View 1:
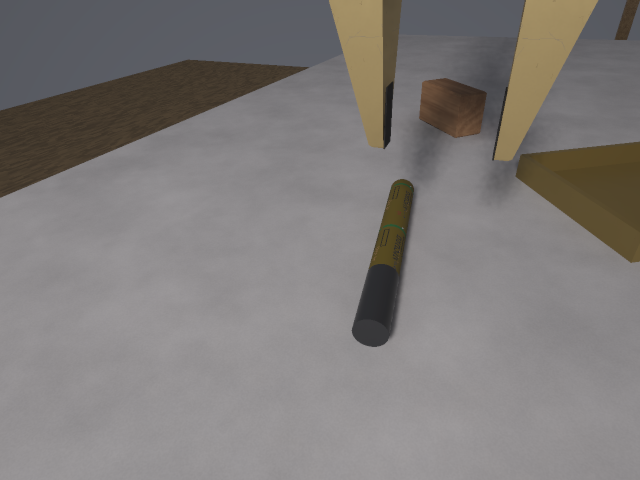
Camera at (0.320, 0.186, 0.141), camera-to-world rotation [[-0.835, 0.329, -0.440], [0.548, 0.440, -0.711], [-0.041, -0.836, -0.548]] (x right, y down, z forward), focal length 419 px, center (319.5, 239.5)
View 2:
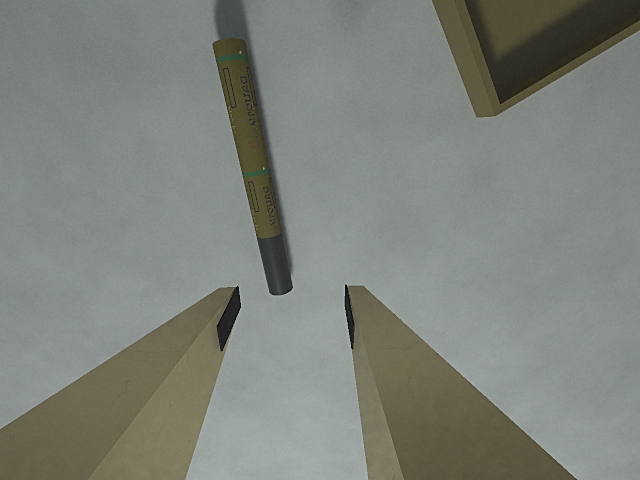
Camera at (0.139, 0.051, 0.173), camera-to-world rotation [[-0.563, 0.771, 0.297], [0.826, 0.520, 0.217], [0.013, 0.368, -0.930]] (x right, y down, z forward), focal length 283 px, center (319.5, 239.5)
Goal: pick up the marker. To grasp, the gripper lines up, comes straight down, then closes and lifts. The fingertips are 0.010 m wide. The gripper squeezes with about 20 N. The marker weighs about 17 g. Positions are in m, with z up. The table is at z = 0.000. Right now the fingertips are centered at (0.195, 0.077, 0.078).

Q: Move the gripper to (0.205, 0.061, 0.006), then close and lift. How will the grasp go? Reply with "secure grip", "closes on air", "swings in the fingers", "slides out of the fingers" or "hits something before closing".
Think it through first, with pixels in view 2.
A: Open fingertips: (237, 232) and (303, 231)
Their height above the table: 0.006 m
Way in: clear.
The fingers overlap it by 0.010 m from their tips.
Width at the pads: 0.017 m
Once gripped, the pads press on it about 5° from head-on.
Weight: about 17 g
Center of mass: (259, 185), 0.030 m horizontally from the middle of where it's gripped
The pads can hold that.
Answer: secure grip

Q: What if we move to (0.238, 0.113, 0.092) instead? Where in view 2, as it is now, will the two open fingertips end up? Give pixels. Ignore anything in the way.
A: (257, 430) and (355, 429)

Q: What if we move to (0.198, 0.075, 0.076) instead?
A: (233, 296) and (335, 295)

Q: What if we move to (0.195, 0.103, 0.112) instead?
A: (287, 400) and (424, 398)

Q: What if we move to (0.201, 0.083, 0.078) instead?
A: (244, 313) and (346, 312)
